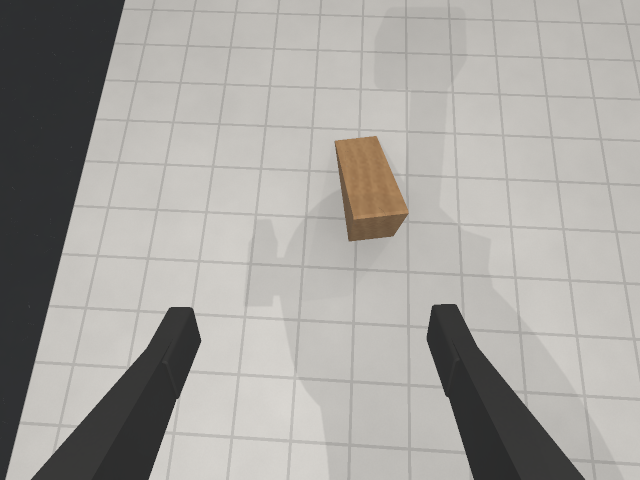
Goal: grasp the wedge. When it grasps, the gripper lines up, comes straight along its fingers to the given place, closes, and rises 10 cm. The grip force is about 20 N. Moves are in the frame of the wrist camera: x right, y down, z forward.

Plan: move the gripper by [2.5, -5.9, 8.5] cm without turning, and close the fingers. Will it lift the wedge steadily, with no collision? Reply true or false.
true

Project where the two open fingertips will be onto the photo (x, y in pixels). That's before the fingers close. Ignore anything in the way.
[287, 194] and [427, 192]

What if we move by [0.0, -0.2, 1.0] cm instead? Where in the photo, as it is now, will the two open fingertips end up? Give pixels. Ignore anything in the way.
[206, 314] and [420, 312]

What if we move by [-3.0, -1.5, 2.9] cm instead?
[153, 276] and [341, 274]
